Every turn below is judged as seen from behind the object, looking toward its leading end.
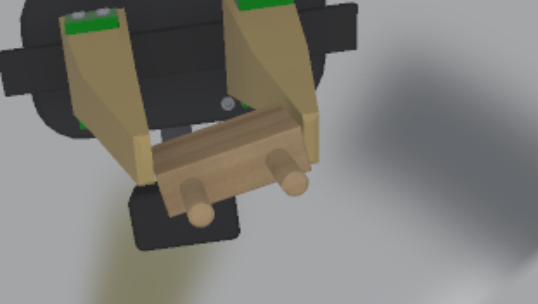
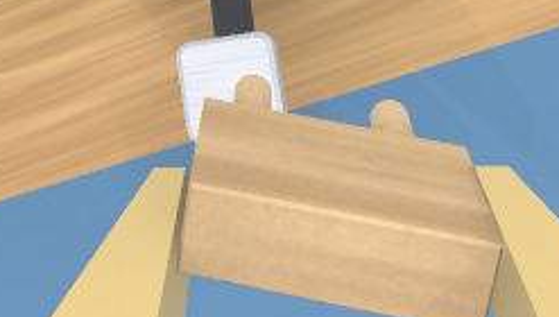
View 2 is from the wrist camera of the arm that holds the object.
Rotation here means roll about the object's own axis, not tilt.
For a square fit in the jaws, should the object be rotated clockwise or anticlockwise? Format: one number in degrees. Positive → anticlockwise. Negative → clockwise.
12
